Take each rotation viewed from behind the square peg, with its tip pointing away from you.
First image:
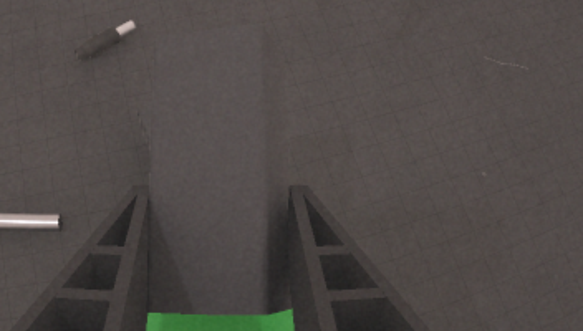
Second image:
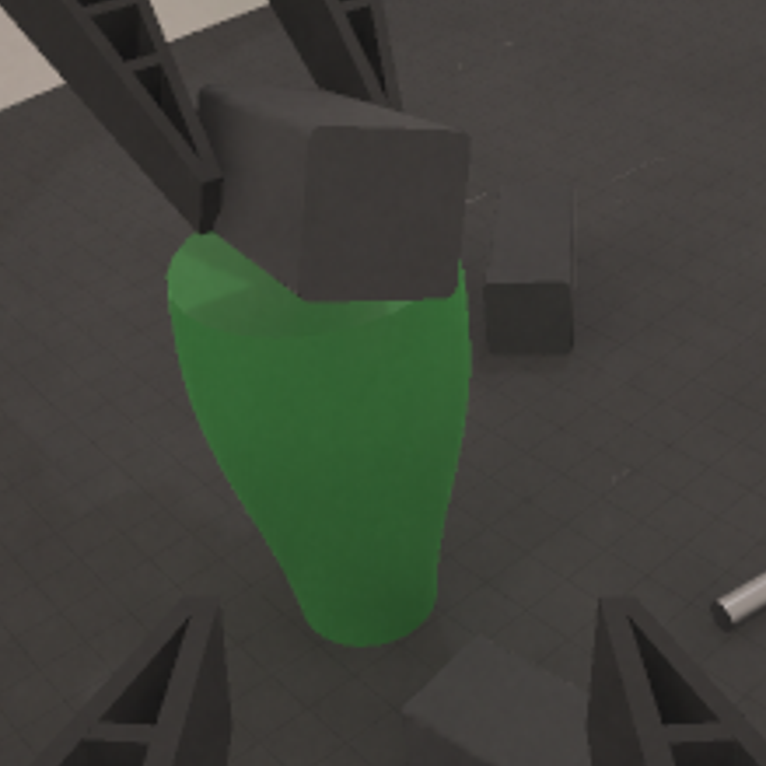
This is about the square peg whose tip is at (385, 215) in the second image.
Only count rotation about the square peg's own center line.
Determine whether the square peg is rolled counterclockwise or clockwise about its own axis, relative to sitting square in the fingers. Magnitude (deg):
counterclockwise, 18°
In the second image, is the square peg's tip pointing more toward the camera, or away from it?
toward
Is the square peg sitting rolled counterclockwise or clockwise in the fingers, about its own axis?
counterclockwise
